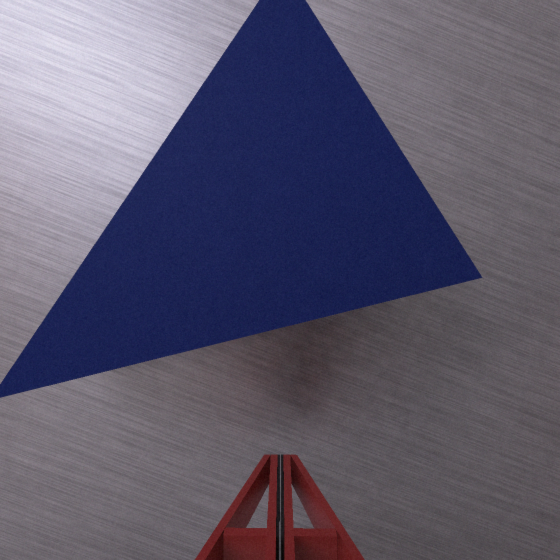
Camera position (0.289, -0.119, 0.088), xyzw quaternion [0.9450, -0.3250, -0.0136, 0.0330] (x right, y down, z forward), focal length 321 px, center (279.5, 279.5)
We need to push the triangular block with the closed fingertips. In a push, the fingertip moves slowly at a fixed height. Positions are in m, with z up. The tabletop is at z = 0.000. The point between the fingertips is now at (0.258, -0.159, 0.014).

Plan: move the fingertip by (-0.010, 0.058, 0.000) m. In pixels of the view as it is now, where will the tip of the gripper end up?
(93, 302)

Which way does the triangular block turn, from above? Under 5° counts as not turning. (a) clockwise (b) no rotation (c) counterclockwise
a

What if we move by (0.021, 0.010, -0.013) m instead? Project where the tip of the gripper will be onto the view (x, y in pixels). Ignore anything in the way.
(318, 365)

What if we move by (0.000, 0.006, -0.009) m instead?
(266, 429)
